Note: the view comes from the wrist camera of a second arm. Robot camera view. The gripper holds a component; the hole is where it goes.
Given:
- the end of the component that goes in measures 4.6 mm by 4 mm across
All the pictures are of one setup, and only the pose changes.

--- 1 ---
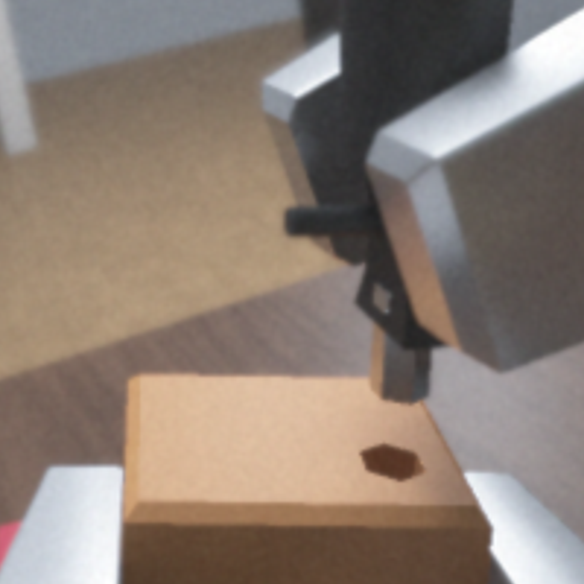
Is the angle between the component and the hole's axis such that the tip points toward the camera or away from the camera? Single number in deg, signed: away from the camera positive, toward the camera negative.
-3.4
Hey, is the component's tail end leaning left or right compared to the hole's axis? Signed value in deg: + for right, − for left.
-1.2
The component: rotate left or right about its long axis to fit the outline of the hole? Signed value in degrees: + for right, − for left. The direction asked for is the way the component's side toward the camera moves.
-9.1
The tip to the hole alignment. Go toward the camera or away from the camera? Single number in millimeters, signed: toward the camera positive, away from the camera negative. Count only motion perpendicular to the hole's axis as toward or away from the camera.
-1.2

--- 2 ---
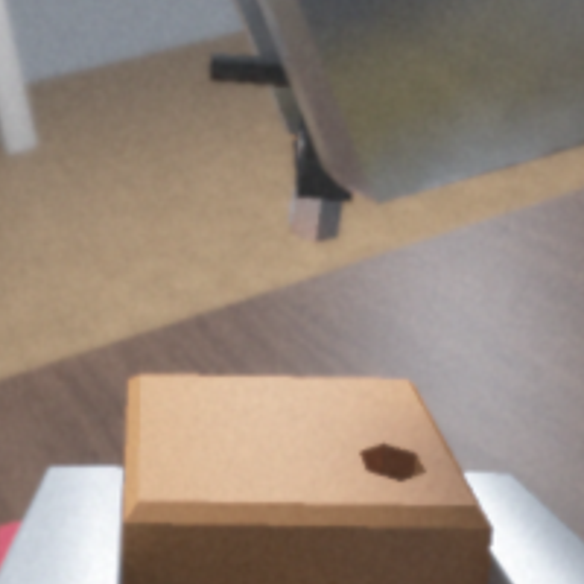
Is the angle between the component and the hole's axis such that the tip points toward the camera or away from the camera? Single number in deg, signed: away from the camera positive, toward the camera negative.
12.1
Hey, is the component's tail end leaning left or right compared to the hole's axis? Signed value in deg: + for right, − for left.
3.9
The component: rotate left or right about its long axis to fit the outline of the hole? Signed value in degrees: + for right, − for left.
5.8
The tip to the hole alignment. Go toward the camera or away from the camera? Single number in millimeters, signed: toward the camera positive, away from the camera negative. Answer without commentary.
5.4

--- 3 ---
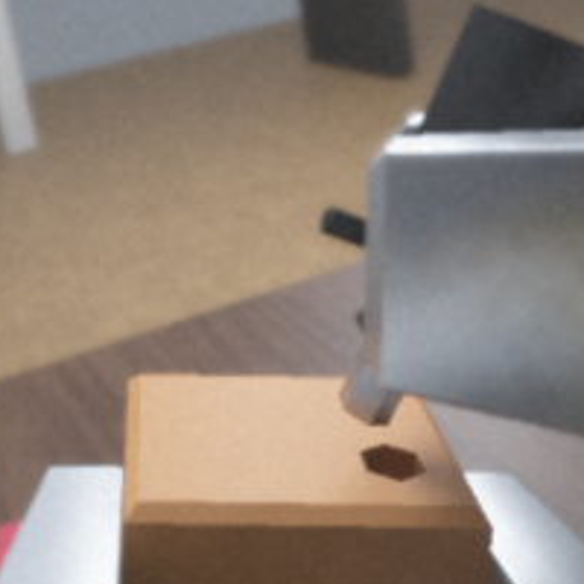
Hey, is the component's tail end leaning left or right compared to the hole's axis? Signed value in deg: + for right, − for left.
20.1
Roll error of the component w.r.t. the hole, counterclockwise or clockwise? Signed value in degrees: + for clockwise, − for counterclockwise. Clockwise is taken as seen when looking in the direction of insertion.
-0.5
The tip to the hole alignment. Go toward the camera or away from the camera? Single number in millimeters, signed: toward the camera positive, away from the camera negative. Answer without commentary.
0.6

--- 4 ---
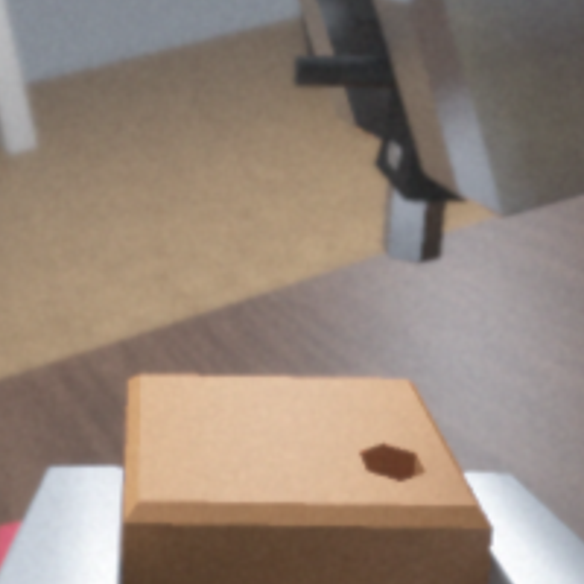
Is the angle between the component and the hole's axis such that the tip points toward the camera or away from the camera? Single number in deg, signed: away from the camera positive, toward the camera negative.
-0.1
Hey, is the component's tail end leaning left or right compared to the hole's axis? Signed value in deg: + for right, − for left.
0.1
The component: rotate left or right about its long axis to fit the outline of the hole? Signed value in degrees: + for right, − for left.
0.0
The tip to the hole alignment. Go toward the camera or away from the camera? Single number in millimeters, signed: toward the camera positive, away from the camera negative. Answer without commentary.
0.0

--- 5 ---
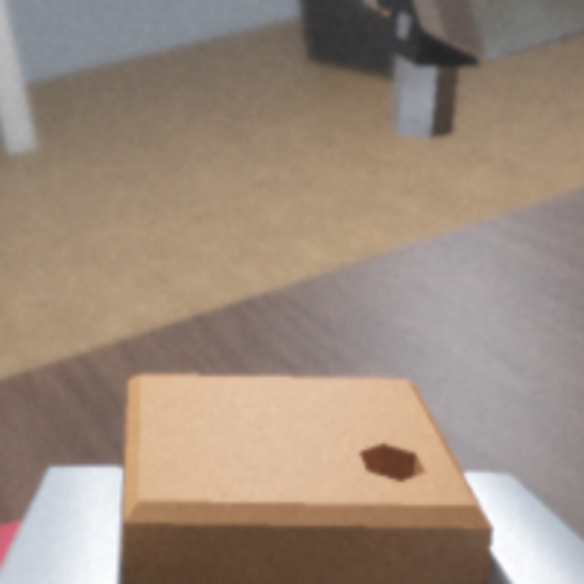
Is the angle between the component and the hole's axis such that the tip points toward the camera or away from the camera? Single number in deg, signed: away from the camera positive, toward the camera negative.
0.0
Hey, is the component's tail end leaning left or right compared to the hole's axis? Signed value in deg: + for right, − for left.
0.0
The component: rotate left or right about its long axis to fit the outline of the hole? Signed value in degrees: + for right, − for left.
0.0
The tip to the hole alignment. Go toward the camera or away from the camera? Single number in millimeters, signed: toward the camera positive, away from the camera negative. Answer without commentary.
0.0

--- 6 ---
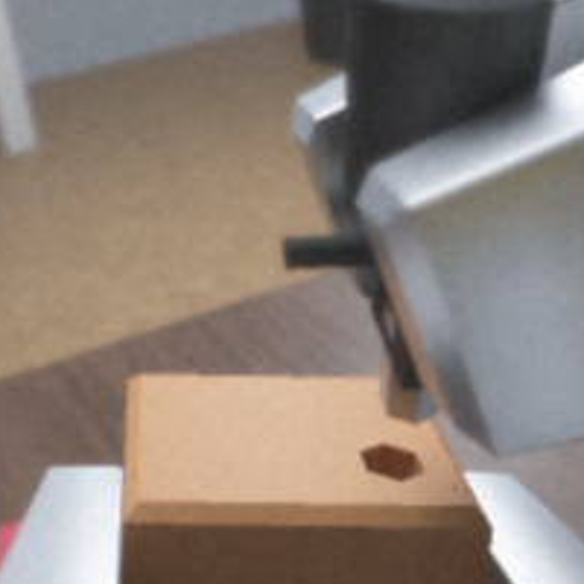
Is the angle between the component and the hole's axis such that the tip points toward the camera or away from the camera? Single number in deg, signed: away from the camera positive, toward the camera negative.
12.0
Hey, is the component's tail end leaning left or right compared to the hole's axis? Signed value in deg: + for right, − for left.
0.0
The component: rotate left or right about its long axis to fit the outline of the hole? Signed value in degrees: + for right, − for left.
-0.9
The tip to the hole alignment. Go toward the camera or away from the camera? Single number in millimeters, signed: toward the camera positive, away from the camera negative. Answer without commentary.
-3.5

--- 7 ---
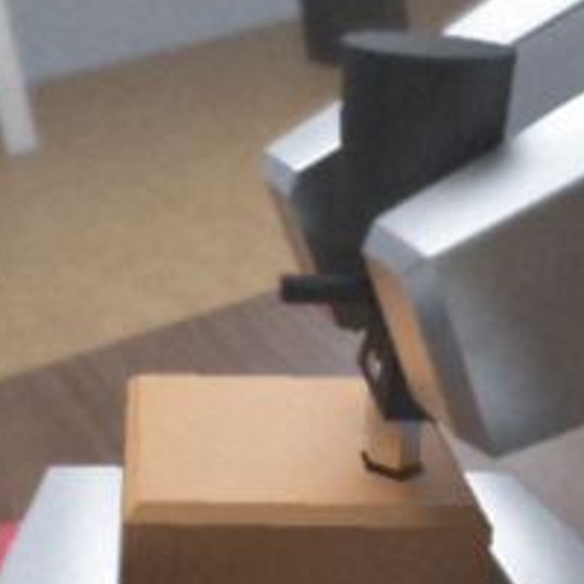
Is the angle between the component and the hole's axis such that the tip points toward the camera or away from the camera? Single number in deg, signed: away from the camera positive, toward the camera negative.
-0.3
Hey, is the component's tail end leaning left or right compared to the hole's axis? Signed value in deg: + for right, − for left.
0.1
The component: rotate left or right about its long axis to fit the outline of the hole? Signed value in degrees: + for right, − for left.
0.0
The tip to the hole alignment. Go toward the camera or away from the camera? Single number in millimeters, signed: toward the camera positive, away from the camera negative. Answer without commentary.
-0.3

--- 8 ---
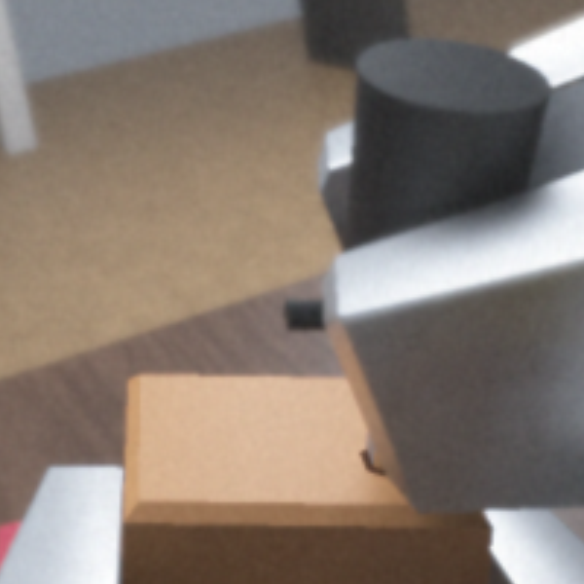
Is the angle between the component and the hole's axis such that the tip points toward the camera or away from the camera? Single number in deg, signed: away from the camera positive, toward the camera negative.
11.2
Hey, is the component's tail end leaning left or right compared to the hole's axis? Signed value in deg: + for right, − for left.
2.6
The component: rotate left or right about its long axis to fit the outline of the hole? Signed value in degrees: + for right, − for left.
-2.3
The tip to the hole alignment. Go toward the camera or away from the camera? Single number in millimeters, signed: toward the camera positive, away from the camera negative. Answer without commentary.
-0.1
